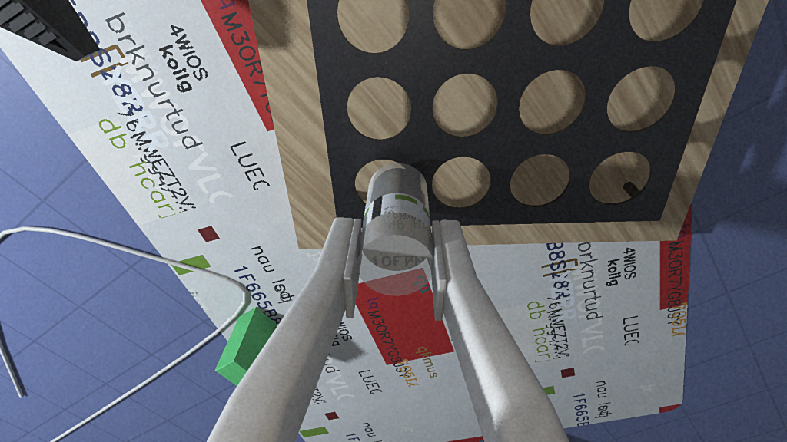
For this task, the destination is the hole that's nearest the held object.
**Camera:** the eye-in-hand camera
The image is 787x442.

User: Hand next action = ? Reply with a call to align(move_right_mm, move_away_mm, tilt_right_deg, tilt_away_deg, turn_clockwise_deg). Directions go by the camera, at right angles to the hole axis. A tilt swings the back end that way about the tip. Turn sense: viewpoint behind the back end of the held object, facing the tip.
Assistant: align(-6.2, 3.1, 0, 0, 0)
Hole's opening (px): (383, 186)
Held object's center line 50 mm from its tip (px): (395, 259)
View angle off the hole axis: 28 deg
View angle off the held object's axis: 28 deg
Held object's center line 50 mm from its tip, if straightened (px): (395, 259)
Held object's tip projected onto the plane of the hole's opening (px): (398, 180)
